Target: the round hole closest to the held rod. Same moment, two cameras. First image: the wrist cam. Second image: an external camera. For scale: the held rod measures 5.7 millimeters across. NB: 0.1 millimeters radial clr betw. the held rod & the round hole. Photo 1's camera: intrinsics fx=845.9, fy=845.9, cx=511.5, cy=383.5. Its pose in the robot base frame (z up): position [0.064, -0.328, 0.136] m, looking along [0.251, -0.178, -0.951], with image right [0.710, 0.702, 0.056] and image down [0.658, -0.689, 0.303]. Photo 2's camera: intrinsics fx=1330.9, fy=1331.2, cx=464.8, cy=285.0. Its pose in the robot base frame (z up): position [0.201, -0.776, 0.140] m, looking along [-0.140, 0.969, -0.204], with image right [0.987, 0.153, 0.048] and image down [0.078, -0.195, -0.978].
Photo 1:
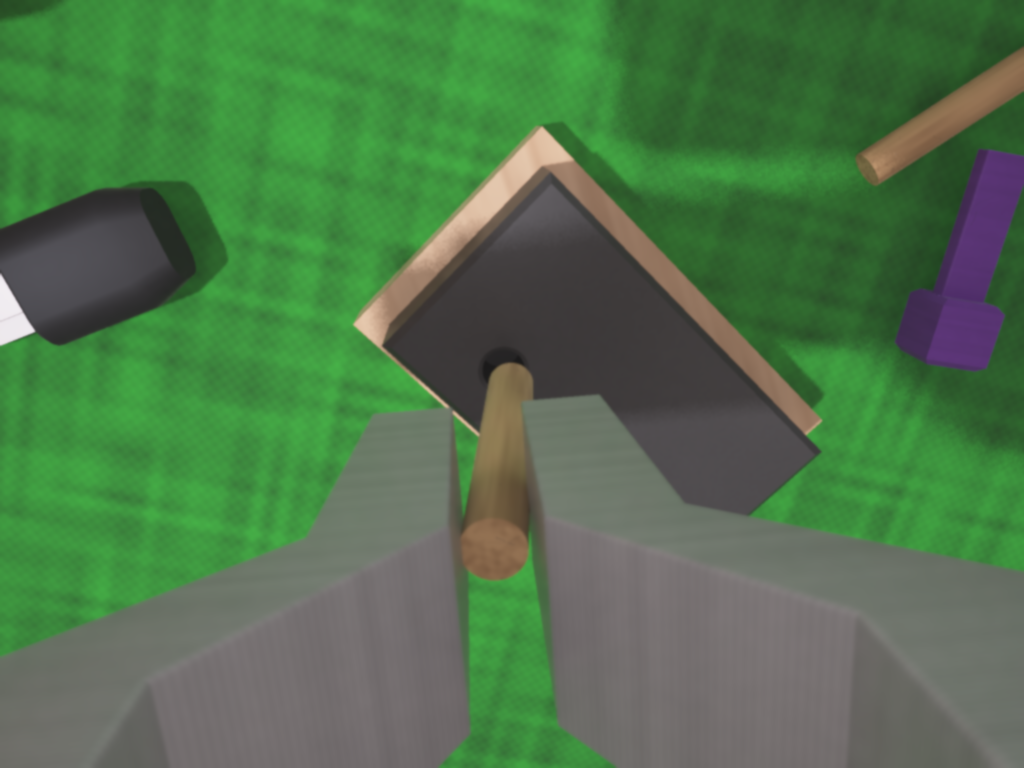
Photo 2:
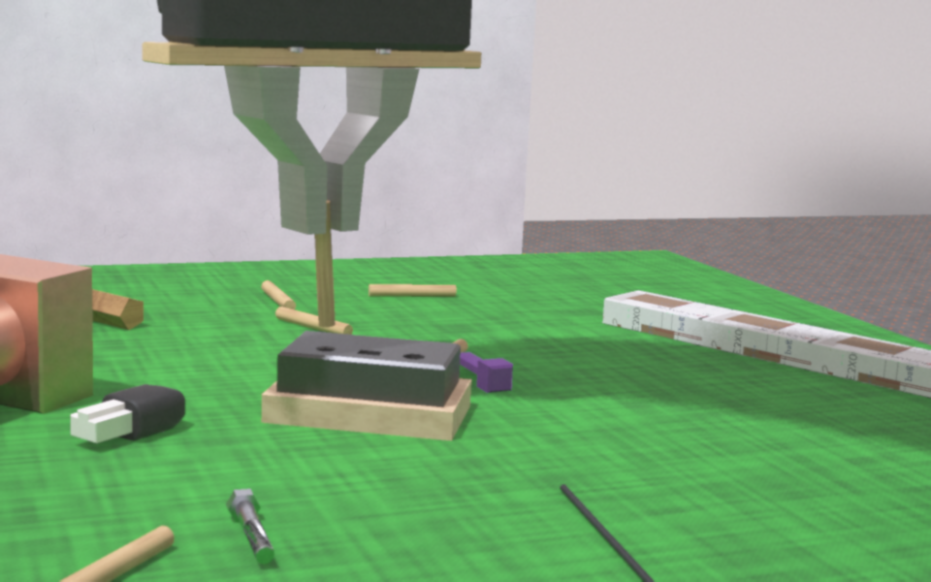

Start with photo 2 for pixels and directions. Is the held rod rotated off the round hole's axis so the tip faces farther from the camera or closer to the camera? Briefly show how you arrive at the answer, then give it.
Tip at (326, 324)
30 mm back along its center line: (323, 239)
If it were straight, that would be at (329, 238)
The difference has a component of 0.9 px closer to the camera
At about 0.52 px/mm, that's 0.9 / 0.52 = 1.7 mm
Its rear end leans asin(1.7 / 30) = 3° that way, so its tip points farther from the camera
Final answer: Farther

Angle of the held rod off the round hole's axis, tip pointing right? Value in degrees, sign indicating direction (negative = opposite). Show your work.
Tip at (326, 324)
30 mm back along its center line: (323, 239)
If it were straight, that would be at (329, 238)
The difference has a component of 6.3 px left
At about 3.0 px/mm, that's 6.3 / 3.0 = 2.1 mm
Its rear end leans asin(2.1 / 30) = 4° that way, so its tip points right
Final answer: +4

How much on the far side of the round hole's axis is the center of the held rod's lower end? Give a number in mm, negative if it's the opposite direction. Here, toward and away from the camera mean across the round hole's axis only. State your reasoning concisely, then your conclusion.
Photo 2: tip at (326, 324), round hole at (326, 348)
Photo 1: tip at (511, 384), round hole at (503, 371)
Let g be the gap along the axis, d the offset away from photo 2's camera, and s the offset to the right in photo 2
s ≈ 0.1 mm
In photo 2 it looks 8.2 mm out along the axis: 0.97 g + 0.25 d = 8.2
In photo 1 it looks 1.8 mm out along the axis: 0.29 g - 0.74 d + 0.6 s = 1.8
Solving: g = 8.2 mm, d = 0.9 mm
Final answer: +0.9

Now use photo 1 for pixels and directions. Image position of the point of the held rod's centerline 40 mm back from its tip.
(495, 534)

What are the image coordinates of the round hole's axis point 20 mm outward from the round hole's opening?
(511, 421)

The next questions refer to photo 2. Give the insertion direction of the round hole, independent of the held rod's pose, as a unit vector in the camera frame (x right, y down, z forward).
[-0.05, 0.98, 0.20]

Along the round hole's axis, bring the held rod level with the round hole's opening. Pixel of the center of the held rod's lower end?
(326, 348)

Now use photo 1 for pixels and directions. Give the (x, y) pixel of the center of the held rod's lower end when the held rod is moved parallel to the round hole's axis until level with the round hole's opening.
(507, 366)
